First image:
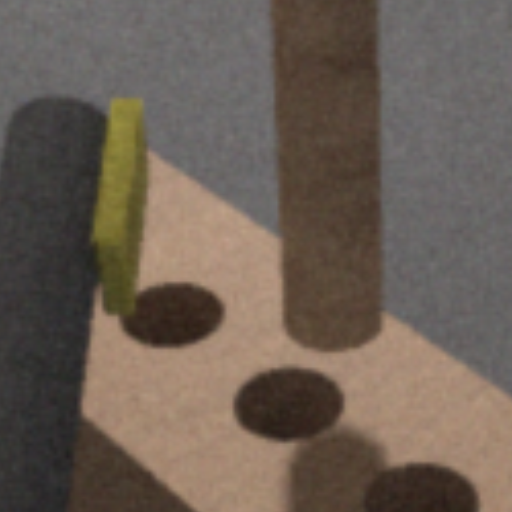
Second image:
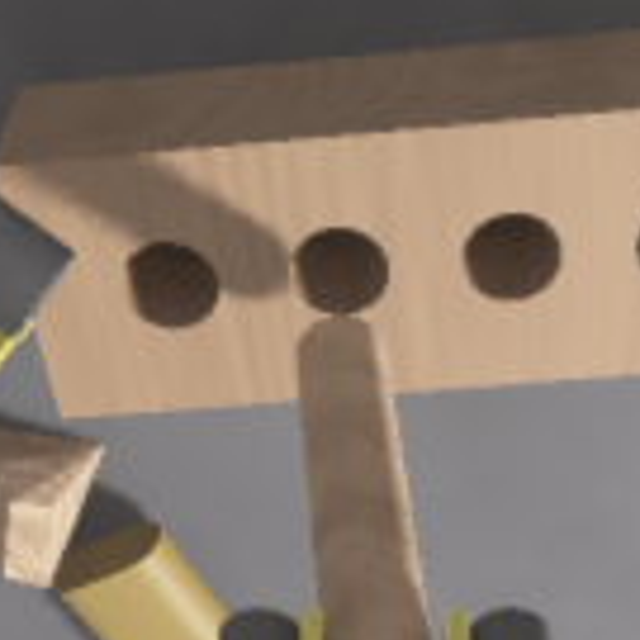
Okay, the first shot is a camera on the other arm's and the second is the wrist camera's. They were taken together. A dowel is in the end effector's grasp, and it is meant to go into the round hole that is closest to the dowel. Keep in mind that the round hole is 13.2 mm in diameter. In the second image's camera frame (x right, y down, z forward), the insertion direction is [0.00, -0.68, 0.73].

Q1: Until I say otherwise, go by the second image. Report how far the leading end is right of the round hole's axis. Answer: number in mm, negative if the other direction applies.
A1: 0
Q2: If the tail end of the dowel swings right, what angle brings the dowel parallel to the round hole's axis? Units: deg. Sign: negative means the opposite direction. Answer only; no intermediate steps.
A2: -6
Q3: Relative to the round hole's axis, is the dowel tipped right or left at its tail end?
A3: right
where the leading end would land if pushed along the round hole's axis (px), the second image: (340, 316)
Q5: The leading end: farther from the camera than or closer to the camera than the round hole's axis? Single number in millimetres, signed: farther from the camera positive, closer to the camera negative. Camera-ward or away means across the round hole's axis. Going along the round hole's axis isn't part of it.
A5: 7
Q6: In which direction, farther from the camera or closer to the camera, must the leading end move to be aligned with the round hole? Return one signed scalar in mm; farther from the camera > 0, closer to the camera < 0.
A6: -7
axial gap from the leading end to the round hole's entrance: 8 mm
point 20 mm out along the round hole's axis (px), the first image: (281, 267)
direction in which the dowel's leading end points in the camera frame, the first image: [0.01, 0.90, 0.43]
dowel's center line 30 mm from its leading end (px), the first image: (327, 95)
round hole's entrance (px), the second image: (339, 272)
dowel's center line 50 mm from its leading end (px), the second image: (375, 633)
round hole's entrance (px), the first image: (288, 403)
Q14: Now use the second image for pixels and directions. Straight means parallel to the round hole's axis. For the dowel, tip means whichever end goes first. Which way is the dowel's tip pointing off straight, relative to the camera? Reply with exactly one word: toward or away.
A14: toward
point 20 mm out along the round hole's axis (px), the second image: (336, 357)
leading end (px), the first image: (333, 328)
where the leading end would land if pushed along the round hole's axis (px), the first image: (335, 380)
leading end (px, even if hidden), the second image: (339, 349)
